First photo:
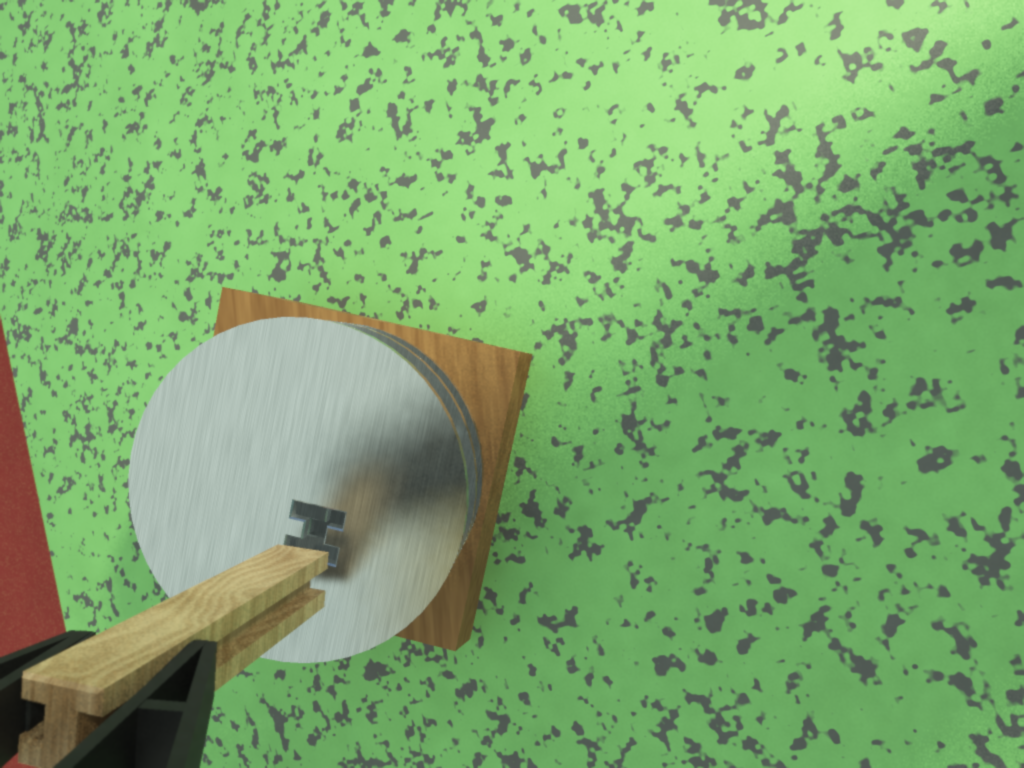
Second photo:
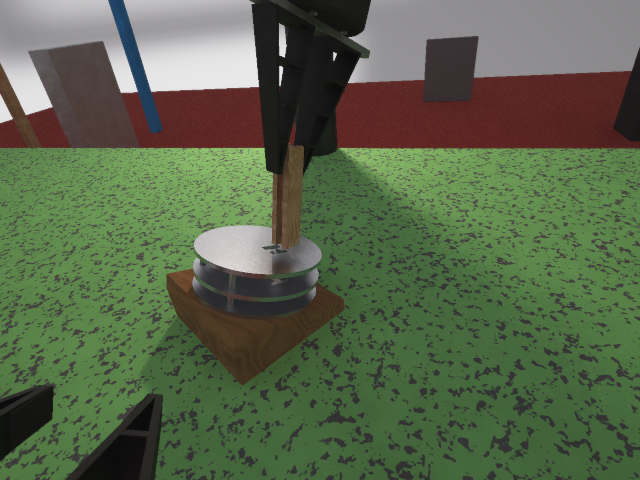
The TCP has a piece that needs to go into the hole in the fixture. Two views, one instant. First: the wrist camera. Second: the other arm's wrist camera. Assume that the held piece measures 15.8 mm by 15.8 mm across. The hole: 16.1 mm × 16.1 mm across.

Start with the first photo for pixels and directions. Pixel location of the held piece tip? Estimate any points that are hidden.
(302, 574)
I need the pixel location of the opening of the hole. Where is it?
(314, 532)
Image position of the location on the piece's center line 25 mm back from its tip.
(250, 607)
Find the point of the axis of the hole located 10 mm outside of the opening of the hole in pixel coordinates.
(300, 543)
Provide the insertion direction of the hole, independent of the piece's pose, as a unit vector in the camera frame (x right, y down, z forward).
[0.08, -0.05, 0.99]
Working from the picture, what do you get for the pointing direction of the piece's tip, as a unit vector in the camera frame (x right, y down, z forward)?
[0.19, -0.03, 0.98]
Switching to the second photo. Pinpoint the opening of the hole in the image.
(275, 249)
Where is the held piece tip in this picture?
(285, 244)
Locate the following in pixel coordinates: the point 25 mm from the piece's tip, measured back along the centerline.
(286, 215)
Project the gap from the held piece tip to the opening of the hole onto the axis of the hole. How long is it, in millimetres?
8.1 mm
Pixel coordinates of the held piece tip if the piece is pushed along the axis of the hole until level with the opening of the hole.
(284, 253)
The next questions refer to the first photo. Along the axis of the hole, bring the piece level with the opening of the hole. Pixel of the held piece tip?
(313, 565)
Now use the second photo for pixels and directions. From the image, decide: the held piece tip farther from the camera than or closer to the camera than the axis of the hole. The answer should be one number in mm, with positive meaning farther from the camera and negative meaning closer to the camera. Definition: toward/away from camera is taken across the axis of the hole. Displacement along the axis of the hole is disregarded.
-6.3
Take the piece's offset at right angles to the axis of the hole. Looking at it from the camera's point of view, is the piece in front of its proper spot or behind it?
front
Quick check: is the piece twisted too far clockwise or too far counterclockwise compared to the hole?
counterclockwise
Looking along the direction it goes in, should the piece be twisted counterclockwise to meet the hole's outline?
No.
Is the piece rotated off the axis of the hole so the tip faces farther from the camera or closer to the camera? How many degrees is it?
4° farther
